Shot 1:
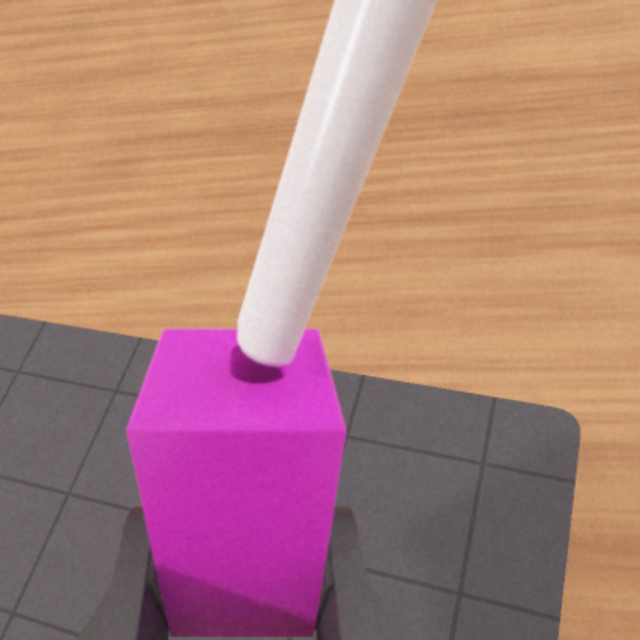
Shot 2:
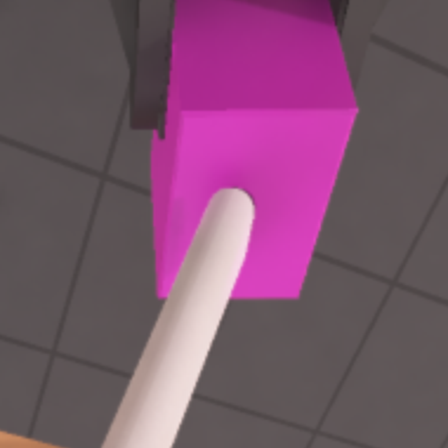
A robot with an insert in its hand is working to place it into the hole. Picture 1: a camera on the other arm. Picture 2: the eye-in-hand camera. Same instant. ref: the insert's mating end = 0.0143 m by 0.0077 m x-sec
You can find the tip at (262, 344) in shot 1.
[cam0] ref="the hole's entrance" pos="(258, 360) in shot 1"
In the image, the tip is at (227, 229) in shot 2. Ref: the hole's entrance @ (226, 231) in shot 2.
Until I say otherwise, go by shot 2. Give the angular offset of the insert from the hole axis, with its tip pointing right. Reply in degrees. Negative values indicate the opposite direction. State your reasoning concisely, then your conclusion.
Tip at (227, 229)
30 mm back along its center line: (178, 348)
If it were straight, that would be at (242, 355)
The difference has a component of 62.8 px left
At about 6.85 px/mm, that's 62.8 / 6.85 = 9.2 mm
Its back end leans asin(9.2 / 30) = 18° that way, so its tip points right
So: 18

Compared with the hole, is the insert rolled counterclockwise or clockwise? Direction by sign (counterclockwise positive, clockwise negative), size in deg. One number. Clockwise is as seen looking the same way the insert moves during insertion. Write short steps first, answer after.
Across its tip, its midline runs from (210, 226) to (245, 232)
Matched to the hole, that would run from (210, 225) to (245, 232)
So it's rolled about 1° counterclockwise
So: 1

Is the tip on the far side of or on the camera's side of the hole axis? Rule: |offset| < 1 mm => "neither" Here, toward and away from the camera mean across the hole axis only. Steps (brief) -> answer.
Shot 2: tip at (227, 229), hole at (226, 231)
Shot 1: tip at (262, 344), hole at (258, 360)
Let g be the gap along the axis, d the offset away from shot 2's camera, and s the offset to the right in shot 2
s ≈ 0.3 mm
In shot 2 it looks -0.3 mm out along the axis: 0.56 g + 0.83 d = -0.3
In shot 1 it looks 2.2 mm out along the axis: 0.92 g + 0.38 d - 0.12 s = 2.2
Solving: g = 3.6 mm, d = -2.8 mm
So: Camera's side
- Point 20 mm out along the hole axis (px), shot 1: (259, 195)
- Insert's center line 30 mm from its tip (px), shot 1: (366, 48)
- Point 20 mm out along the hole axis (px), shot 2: (235, 310)
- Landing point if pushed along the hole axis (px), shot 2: (226, 216)
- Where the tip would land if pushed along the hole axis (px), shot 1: (262, 368)

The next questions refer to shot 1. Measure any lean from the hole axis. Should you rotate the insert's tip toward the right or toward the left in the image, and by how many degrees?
Toward the right, 19°

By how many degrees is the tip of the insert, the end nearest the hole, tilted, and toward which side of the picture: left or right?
19° to the left
